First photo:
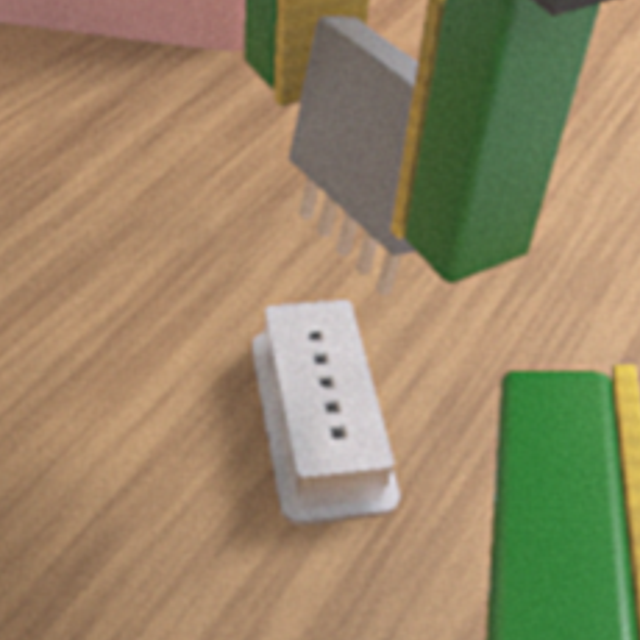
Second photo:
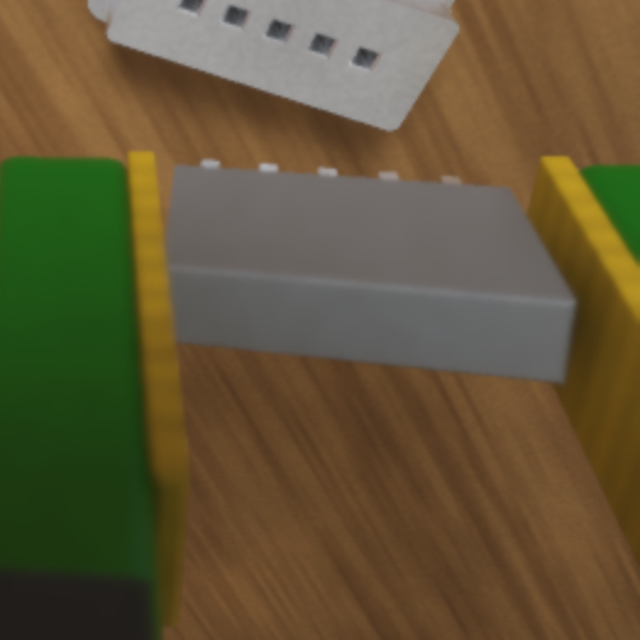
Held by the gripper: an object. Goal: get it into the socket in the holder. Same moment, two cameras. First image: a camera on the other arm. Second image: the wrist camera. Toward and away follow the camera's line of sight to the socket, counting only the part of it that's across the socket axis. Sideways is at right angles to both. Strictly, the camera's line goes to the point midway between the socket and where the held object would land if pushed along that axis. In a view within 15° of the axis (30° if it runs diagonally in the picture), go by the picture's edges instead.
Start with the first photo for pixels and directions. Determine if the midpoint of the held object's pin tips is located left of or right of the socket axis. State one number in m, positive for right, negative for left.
0.000
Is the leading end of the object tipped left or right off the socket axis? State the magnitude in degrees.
6.4° left
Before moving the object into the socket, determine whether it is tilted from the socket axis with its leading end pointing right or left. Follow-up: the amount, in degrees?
6.4° left
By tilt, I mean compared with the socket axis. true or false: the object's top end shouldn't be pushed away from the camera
true
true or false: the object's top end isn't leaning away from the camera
false
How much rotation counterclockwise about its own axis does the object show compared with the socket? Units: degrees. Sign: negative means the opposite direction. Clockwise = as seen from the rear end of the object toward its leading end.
20.4
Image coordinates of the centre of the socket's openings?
(326, 381)
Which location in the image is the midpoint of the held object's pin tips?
(342, 252)
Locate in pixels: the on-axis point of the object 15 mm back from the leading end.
(366, 157)
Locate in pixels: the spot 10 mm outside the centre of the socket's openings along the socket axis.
(331, 340)
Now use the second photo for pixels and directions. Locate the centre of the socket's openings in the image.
(278, 31)
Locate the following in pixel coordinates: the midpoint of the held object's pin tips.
(326, 176)
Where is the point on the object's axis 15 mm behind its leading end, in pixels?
(339, 241)
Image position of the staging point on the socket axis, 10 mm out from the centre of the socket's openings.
(293, 75)
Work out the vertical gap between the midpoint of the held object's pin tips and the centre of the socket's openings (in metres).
0.029
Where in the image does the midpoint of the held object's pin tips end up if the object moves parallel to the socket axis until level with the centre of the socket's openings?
(279, 31)
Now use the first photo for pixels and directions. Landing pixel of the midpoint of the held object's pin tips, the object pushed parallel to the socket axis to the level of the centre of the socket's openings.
(326, 381)
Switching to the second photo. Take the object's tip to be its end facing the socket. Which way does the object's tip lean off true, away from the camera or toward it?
Away
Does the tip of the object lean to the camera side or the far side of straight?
It leans to the far side, by 14.9°.
